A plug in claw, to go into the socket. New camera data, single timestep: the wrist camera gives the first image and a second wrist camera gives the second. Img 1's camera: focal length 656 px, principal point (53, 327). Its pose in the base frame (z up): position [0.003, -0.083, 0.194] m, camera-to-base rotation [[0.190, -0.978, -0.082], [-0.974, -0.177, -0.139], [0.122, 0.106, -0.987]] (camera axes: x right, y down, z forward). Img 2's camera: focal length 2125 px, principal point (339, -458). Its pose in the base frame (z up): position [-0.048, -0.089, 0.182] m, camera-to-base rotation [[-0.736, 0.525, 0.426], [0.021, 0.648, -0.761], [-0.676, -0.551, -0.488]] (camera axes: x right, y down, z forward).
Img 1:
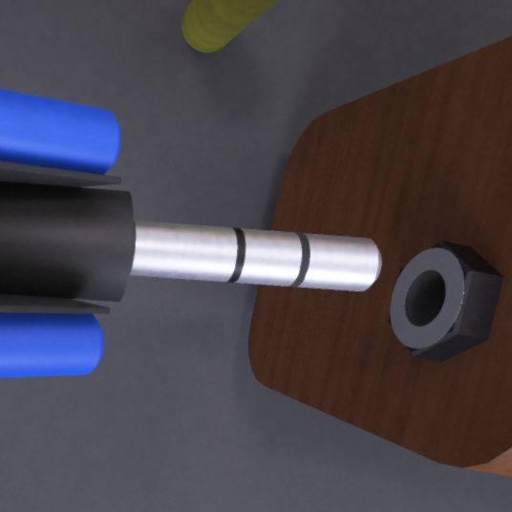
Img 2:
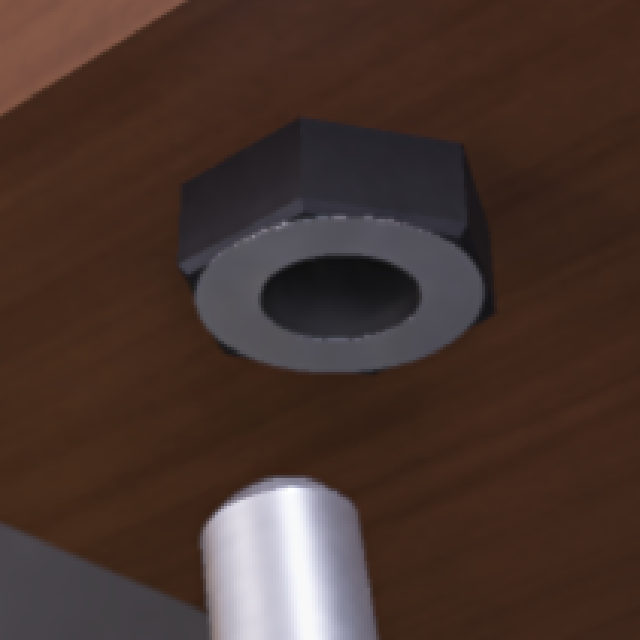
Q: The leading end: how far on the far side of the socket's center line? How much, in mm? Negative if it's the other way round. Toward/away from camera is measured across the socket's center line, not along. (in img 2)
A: 0.6
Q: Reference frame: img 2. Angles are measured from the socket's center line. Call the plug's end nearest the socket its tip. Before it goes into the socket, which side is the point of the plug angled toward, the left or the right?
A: It's angled toward the left.
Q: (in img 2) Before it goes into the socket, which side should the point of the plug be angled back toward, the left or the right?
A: It should be angled back toward the right.
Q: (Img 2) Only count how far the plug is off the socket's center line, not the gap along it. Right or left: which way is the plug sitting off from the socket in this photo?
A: left
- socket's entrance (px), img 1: (424, 298)
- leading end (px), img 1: (371, 265)
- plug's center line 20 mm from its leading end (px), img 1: (206, 253)
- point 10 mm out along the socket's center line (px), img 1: (350, 283)
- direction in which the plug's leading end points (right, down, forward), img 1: [1.00, 0.06, 0.07]
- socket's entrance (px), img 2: (340, 297)
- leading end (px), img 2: (277, 506)
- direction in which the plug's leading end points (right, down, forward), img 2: [-0.15, -0.61, 0.78]
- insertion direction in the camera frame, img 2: [-0.02, -0.65, 0.76]
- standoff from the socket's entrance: 8.8 mm
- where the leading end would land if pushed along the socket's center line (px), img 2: (277, 305)
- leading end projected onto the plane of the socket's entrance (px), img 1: (437, 279)
